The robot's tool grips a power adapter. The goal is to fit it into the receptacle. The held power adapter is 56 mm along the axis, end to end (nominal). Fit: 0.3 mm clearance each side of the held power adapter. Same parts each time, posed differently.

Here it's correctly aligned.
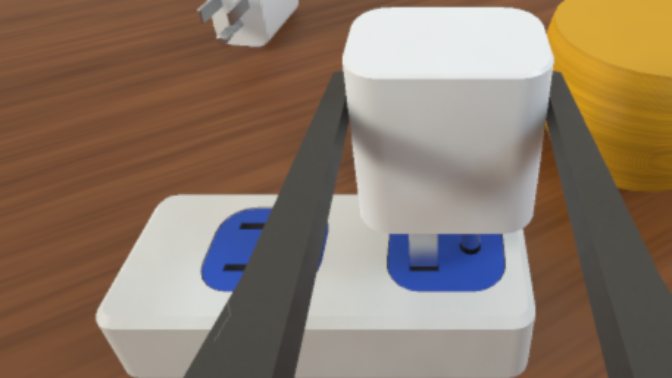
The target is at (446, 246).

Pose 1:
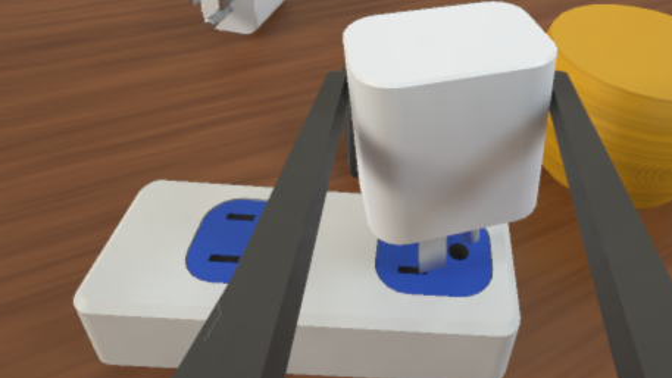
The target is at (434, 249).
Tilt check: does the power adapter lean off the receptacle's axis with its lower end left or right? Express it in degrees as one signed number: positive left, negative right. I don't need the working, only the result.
-5

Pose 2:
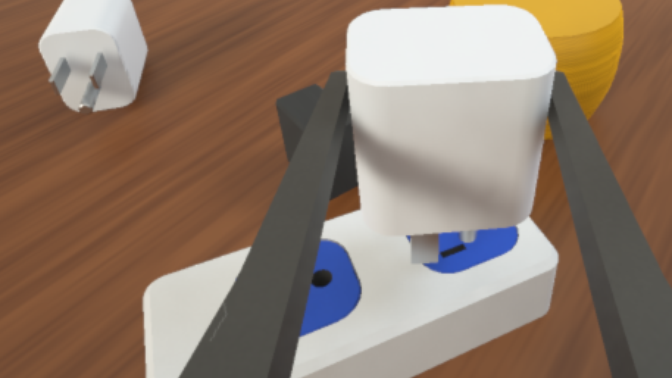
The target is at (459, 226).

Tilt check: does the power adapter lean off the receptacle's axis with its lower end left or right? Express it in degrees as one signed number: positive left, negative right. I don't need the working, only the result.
1

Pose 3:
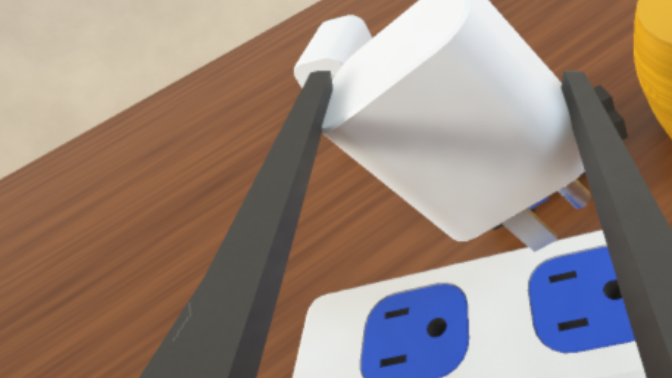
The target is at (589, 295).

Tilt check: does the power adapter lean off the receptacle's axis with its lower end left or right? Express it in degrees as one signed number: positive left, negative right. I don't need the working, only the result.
-21

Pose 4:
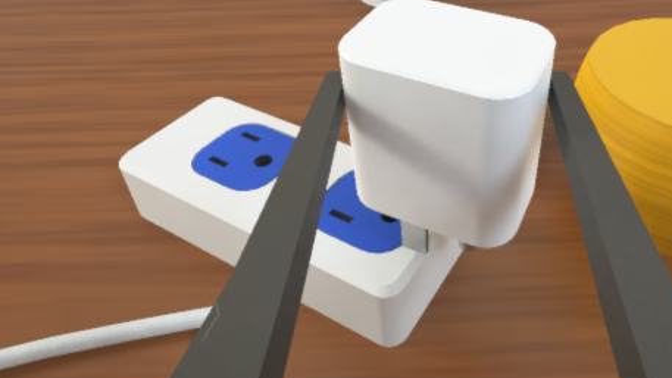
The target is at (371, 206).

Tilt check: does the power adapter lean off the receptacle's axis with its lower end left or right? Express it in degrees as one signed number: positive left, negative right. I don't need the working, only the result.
0

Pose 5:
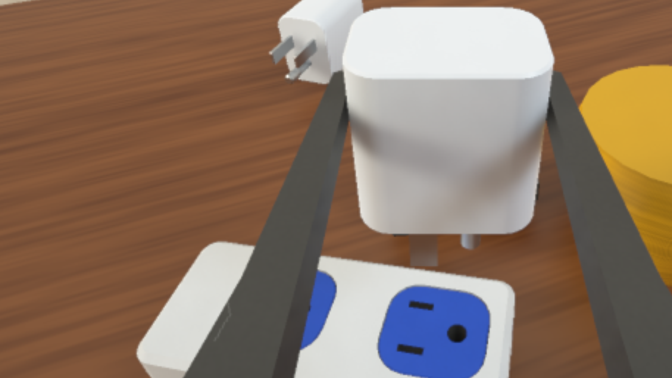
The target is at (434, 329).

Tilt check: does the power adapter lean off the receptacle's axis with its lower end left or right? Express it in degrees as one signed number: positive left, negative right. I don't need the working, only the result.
2

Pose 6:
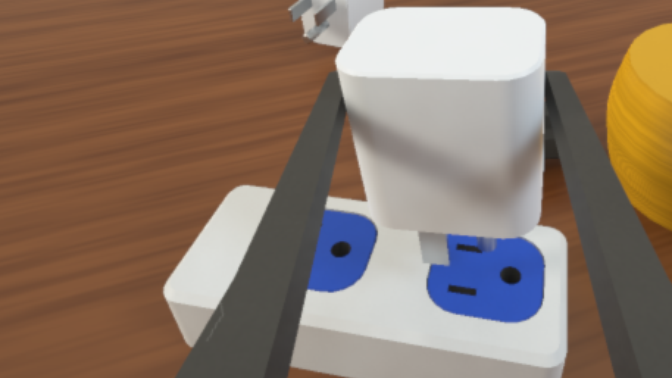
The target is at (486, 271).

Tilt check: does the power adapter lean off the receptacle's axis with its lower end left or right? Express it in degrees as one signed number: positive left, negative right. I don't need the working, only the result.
-5

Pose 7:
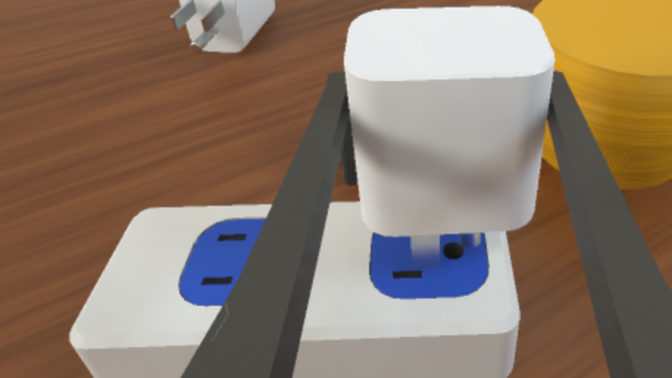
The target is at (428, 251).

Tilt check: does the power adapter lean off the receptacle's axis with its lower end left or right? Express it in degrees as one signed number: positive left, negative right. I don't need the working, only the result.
0
